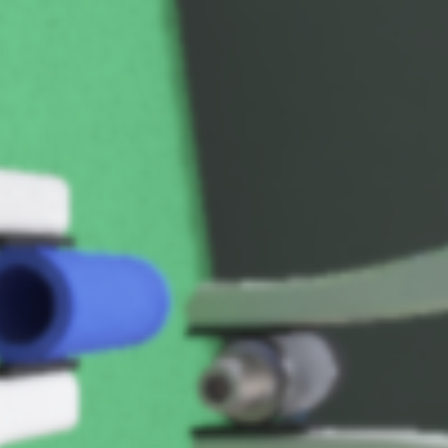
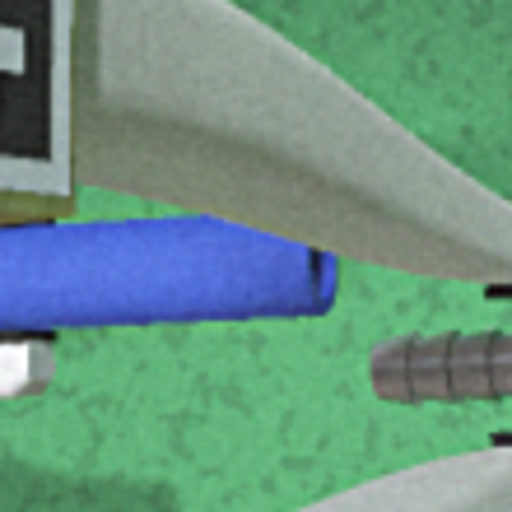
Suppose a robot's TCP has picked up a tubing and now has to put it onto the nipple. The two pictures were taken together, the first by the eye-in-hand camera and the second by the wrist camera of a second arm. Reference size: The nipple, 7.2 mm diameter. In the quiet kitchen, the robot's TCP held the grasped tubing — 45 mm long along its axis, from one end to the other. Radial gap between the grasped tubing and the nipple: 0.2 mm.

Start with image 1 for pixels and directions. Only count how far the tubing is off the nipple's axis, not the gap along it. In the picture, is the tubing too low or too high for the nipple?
It's too high in the picture.
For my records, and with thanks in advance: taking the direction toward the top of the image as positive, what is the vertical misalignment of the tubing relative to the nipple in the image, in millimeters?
+12 mm
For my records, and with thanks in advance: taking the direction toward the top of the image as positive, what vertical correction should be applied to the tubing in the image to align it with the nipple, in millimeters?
-12 mm
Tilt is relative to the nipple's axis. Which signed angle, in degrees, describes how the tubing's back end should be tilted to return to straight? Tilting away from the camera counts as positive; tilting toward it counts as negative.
+5°
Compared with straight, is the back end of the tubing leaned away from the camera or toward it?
Toward the camera
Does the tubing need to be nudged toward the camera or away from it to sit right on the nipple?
Toward it
